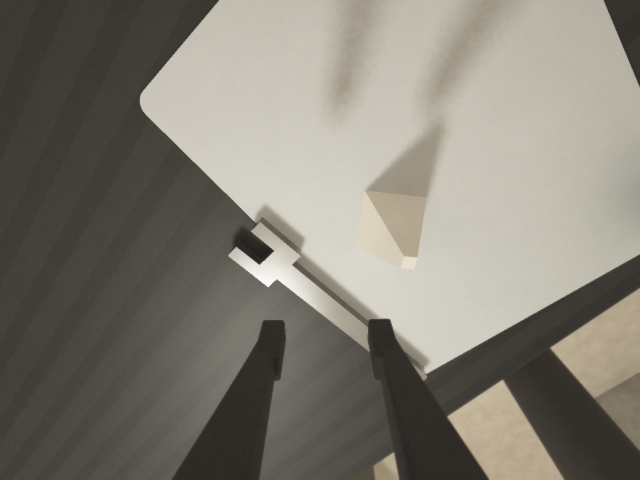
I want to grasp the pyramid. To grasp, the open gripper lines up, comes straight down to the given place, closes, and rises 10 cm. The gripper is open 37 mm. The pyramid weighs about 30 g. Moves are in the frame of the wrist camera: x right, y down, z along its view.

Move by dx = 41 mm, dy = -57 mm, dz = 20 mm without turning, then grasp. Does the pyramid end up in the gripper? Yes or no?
No

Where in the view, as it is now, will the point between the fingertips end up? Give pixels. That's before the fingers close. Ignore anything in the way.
[405, 206]

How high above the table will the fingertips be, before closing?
39 mm

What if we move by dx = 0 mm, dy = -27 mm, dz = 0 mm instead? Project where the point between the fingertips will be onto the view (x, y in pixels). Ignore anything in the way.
[326, 270]

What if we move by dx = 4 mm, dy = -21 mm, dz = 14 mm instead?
[334, 278]

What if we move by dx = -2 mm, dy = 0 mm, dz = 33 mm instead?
[321, 312]

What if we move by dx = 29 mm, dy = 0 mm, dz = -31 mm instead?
[410, 354]

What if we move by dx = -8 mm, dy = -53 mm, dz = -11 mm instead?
[307, 209]

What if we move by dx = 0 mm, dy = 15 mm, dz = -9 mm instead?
[327, 371]

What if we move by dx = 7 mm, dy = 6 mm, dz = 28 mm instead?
[338, 327]

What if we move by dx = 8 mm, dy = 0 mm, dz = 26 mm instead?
[339, 316]
